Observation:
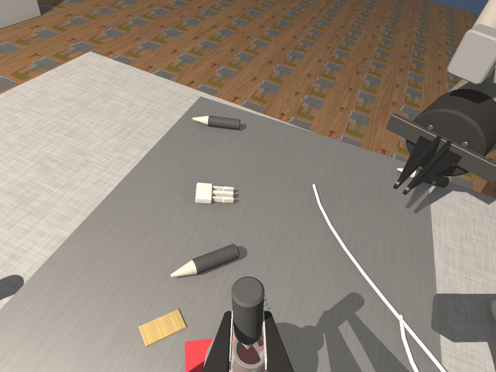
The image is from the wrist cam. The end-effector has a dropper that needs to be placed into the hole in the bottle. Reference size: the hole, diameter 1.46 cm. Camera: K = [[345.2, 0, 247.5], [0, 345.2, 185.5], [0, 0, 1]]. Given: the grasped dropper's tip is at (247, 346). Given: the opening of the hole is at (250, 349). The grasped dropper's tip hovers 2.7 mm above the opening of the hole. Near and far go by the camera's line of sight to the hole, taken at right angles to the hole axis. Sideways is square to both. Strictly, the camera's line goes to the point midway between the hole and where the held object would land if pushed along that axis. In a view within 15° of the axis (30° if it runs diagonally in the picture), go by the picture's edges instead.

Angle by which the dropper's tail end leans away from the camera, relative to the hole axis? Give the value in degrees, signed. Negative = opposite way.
-3
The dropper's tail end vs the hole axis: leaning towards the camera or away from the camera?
towards
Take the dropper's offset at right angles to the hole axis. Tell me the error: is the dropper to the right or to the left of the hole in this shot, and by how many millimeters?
To the left, 1.6 millimeters
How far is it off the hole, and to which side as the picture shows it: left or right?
1.6 mm to the left
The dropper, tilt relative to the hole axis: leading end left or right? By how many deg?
8° right
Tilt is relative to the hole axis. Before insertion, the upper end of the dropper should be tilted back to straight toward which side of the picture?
Right
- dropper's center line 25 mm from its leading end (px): (247, 325)
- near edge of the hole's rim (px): (245, 362)
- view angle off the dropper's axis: 20°
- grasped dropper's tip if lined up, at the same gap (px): (251, 347)
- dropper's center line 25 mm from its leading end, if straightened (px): (256, 325)
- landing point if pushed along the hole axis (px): (247, 348)
